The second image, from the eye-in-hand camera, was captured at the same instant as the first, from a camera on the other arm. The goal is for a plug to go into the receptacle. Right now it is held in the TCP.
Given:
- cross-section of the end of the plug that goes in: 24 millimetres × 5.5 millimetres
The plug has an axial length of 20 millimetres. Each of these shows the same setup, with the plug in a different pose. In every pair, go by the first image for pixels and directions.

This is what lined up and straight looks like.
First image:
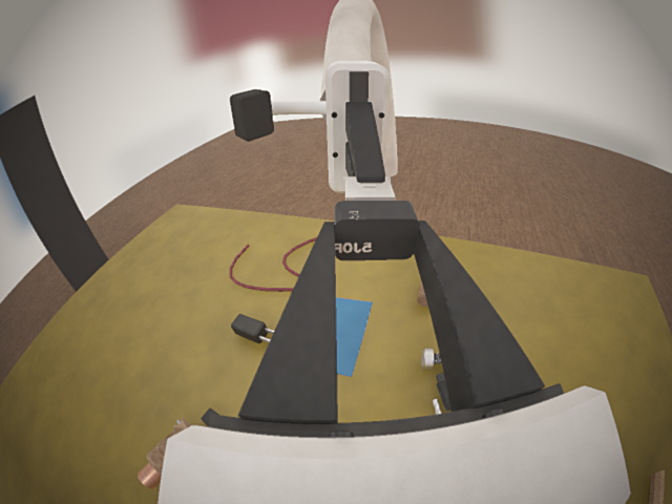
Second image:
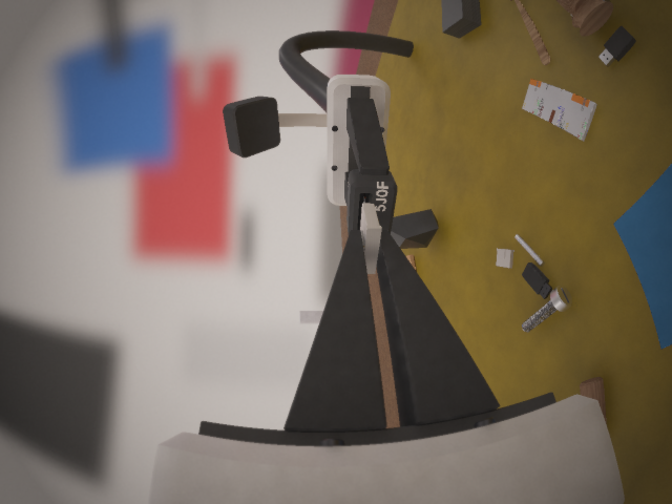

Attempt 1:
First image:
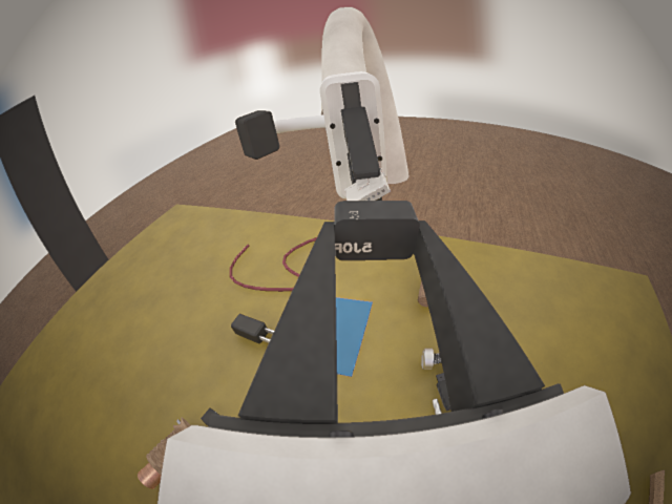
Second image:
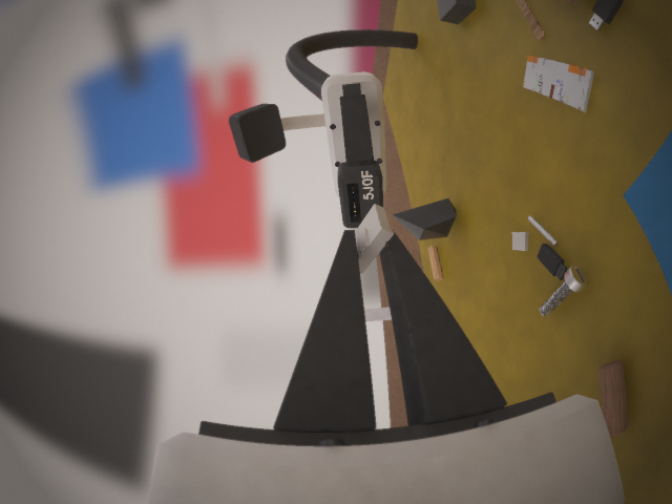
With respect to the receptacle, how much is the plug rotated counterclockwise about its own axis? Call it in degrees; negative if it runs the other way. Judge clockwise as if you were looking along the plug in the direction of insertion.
-34

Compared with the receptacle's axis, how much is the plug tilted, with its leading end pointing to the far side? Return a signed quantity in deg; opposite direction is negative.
-3

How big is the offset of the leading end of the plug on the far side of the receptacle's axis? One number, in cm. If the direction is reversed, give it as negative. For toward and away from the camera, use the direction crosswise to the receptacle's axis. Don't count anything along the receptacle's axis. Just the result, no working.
0.5
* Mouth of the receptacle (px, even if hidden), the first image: [373, 211]
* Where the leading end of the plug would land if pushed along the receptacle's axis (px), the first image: [373, 220]
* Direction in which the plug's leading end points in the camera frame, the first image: [0.01, 0.64, -0.76]

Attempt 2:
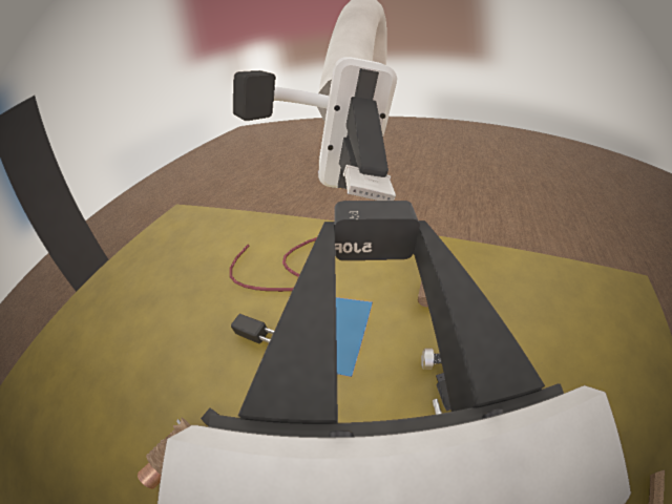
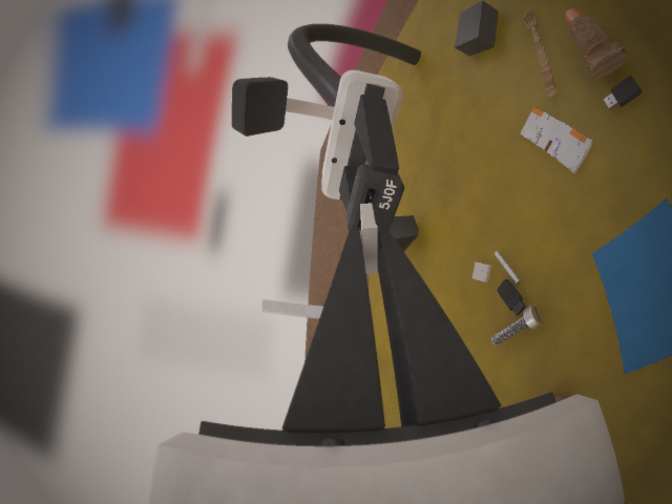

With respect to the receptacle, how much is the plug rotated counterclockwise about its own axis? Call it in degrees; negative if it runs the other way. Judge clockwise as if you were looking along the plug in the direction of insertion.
16

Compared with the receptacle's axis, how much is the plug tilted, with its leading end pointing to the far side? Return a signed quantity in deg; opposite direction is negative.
3

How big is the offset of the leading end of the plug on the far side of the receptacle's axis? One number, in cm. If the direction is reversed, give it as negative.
-0.1
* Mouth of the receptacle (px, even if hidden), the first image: [373, 211]
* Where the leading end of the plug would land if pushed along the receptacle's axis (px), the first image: [375, 208]
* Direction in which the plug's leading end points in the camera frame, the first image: [0.04, 0.71, -0.70]

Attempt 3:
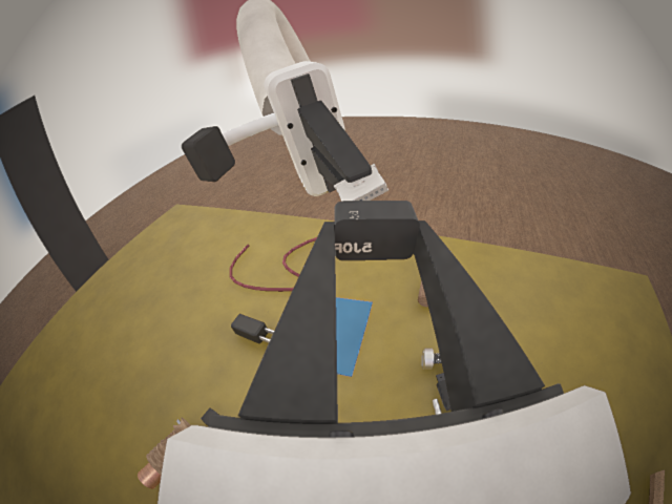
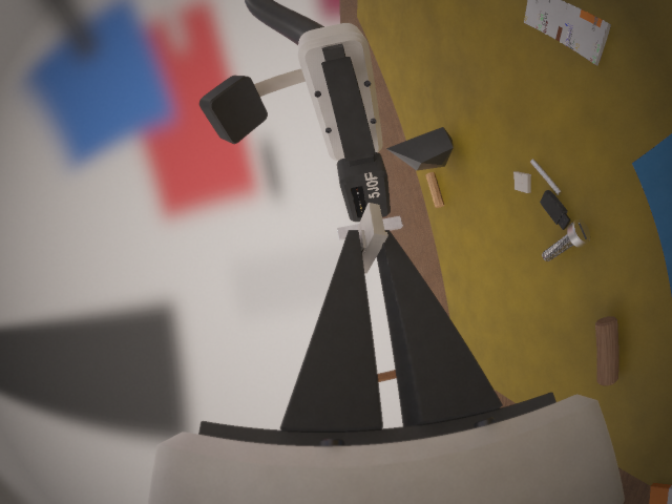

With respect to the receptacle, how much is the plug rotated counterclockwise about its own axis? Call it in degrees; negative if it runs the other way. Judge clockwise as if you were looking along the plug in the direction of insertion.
-27

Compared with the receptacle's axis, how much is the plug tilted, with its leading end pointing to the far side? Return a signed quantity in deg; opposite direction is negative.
4

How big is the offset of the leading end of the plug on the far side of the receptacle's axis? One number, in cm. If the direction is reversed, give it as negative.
0.1
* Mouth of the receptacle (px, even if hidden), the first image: [373, 211]
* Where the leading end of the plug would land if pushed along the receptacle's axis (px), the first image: [369, 213]
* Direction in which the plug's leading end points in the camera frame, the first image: [0.20, 0.69, -0.70]
